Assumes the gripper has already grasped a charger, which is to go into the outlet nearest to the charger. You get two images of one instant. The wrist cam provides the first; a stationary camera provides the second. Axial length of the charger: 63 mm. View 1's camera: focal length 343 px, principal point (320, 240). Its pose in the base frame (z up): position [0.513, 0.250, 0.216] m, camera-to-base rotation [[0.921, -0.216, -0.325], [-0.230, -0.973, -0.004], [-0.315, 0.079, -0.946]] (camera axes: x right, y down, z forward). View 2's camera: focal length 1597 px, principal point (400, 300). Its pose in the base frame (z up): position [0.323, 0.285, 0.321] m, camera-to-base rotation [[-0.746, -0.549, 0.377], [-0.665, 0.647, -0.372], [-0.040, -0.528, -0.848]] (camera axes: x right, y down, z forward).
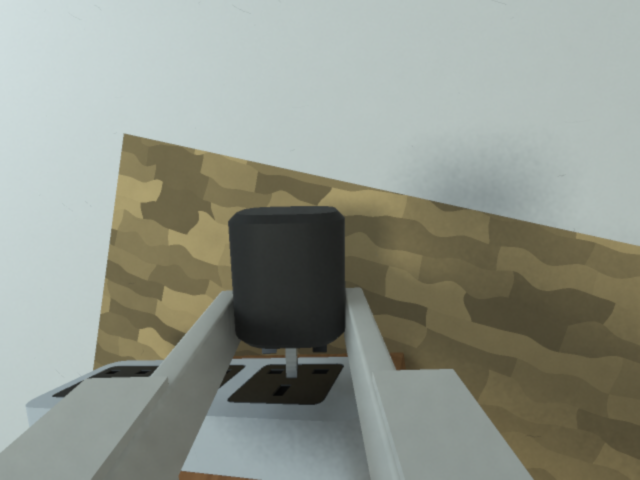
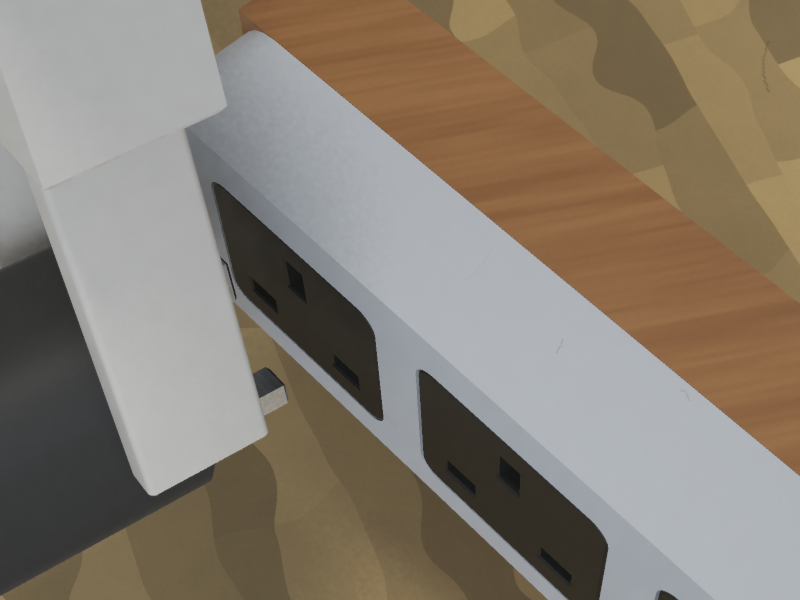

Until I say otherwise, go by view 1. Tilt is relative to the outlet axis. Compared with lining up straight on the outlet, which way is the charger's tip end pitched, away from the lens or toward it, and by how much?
Away from the lens, 9°

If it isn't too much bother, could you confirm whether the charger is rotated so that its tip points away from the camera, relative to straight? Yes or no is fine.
Yes

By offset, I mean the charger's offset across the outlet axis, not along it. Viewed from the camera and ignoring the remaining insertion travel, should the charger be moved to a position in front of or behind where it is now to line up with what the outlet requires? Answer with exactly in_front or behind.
behind

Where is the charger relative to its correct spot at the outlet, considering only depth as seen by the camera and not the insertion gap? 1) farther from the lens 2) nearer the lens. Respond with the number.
2

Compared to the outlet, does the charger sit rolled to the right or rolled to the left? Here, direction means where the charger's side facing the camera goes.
right

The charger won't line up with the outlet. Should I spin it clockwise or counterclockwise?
Spin it 19° clockwise.

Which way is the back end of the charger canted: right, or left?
It's canted right.

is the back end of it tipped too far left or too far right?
right

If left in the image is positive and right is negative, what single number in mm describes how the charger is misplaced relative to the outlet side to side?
-3.1 mm

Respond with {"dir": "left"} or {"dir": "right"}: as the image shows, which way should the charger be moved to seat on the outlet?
{"dir": "left"}

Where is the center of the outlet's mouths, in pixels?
(288, 381)

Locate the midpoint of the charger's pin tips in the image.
(293, 362)

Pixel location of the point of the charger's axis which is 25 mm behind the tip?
(291, 305)

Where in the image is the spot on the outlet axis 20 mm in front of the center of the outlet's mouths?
(281, 335)

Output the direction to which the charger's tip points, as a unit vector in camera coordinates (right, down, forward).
[0.02, 0.98, 0.17]

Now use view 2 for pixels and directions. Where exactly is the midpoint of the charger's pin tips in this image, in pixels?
(237, 310)

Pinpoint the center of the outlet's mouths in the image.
(298, 304)

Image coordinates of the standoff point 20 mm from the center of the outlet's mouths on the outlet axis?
(209, 374)

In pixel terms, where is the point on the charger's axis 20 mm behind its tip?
(133, 362)

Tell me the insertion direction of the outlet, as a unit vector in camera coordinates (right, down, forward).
[0.73, -0.59, 0.34]

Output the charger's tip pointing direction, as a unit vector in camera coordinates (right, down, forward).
[0.83, -0.44, 0.34]

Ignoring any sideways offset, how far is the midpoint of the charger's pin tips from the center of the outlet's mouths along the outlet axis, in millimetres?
9.3 mm

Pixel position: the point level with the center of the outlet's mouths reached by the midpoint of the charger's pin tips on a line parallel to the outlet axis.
(278, 278)

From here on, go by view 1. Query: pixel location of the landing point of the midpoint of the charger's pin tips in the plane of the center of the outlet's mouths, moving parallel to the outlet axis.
(296, 384)

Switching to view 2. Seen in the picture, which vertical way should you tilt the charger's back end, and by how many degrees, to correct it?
Down, 11°

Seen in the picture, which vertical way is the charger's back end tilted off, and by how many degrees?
Up, 11°
